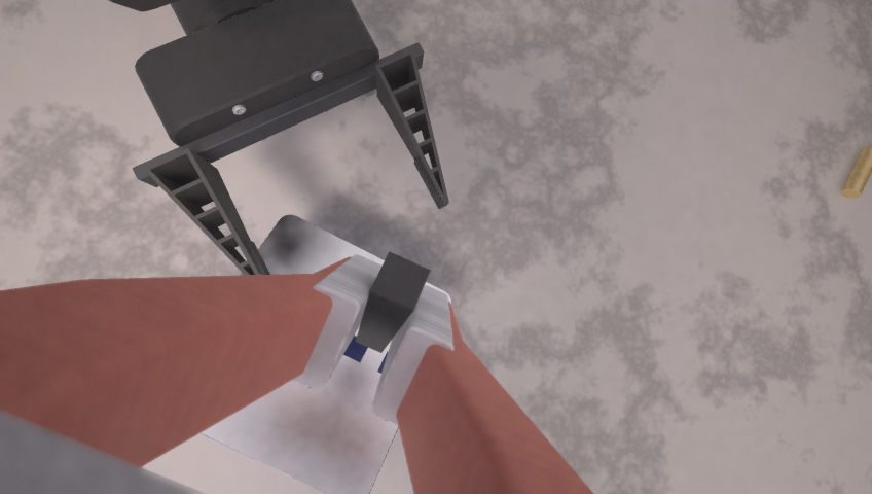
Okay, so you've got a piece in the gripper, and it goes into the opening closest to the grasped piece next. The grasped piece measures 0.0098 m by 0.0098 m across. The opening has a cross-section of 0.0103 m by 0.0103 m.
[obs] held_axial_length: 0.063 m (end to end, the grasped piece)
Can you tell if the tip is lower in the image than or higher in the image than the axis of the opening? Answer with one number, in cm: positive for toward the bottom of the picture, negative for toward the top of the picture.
0.33

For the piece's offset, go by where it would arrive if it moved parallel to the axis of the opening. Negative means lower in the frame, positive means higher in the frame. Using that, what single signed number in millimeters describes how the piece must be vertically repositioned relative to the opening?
+3.3 mm

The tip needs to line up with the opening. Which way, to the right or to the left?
left

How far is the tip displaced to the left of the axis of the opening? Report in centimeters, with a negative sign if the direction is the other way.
-0.41

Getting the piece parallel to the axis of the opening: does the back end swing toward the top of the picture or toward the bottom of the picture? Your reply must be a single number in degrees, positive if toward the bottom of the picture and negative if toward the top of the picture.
0
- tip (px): (374,334)
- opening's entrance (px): (355,347)
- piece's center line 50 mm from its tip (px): (393,296)
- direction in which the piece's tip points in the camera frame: [-0.23, 0.37, 0.90]

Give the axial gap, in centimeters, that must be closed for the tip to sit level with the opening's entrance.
Hard to tell from nearly end-on: probably 4.10 to 6.20 cm. A side view would settle it.
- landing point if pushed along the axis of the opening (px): (363,355)
